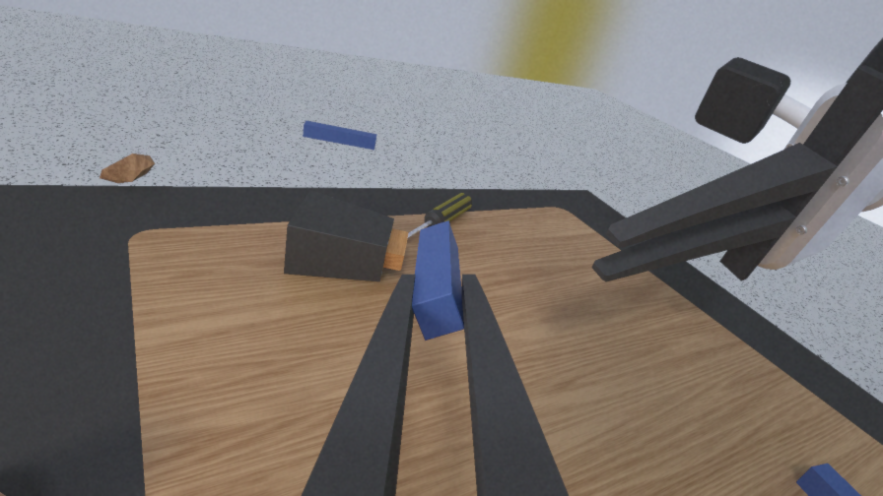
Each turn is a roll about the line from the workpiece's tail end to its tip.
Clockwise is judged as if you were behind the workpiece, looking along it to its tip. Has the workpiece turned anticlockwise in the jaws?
yes
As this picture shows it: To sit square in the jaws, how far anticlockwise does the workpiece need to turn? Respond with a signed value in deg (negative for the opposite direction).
-19
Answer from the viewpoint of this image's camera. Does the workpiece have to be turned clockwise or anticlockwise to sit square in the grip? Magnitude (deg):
19° clockwise
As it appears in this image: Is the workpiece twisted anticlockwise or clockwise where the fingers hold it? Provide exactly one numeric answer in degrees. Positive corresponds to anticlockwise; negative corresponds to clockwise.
19
